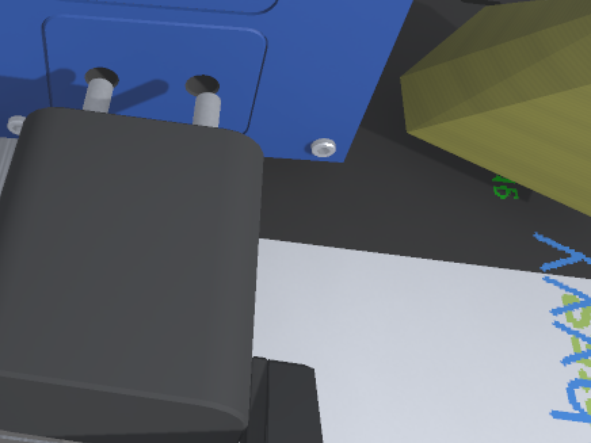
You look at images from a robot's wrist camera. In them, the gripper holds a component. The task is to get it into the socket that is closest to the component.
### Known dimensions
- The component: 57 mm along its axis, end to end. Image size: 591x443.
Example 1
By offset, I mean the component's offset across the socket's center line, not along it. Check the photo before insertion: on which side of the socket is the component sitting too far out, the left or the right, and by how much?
The right, 0.6 mm
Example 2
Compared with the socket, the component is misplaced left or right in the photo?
Right
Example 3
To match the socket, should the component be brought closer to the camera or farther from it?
Farther
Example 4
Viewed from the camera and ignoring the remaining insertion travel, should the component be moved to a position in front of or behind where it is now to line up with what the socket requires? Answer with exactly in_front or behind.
behind
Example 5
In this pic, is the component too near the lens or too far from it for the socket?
Too near
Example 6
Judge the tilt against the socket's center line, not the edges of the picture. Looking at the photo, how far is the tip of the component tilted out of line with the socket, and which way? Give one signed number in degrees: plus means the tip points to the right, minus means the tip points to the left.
4°
